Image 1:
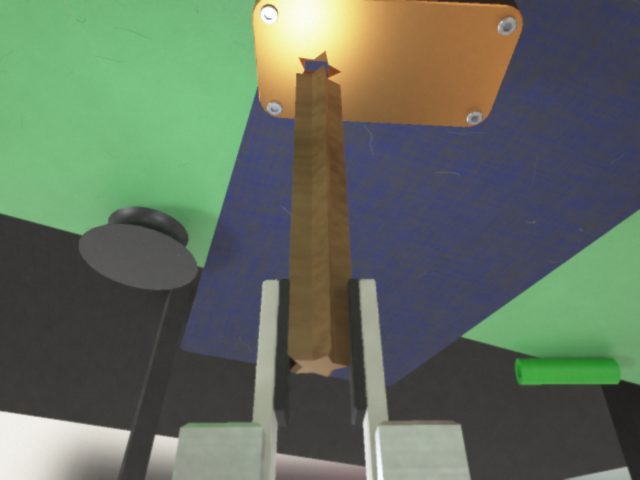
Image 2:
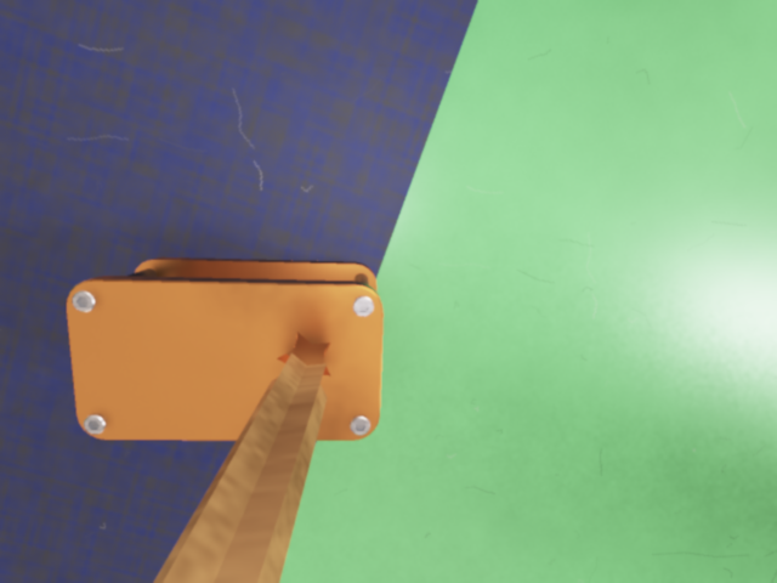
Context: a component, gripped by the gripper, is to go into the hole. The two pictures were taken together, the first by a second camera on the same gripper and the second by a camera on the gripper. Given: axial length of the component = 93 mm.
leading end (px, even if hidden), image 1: [316, 83]
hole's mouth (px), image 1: [317, 70]
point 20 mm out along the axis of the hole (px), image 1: [314, 108]
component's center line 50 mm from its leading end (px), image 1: [317, 202]
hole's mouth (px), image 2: [306, 358]
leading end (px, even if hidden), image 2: [302, 379]
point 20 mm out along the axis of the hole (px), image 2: [298, 388]
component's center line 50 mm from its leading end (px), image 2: [249, 506]
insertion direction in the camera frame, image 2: [-0.05, -0.19, 0.98]
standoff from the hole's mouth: 9.8 mm
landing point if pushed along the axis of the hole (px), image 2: [306, 365]
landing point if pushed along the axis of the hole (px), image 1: [317, 65]
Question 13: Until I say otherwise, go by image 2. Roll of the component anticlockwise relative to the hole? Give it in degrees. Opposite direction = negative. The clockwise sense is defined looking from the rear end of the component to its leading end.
2
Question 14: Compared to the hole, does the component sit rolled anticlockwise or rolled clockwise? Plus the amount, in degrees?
anticlockwise, 2 degrees
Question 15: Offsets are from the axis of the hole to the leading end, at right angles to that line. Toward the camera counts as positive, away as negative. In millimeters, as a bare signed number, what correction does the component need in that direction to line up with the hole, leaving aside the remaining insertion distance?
1.8
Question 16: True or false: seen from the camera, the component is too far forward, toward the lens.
False
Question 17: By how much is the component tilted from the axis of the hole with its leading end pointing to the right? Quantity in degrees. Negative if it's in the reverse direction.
3
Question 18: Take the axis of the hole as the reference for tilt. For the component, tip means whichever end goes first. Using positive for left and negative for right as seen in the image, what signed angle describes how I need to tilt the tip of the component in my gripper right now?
3°
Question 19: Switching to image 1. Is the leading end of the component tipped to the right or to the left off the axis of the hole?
left
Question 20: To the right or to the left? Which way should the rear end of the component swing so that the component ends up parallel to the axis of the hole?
left
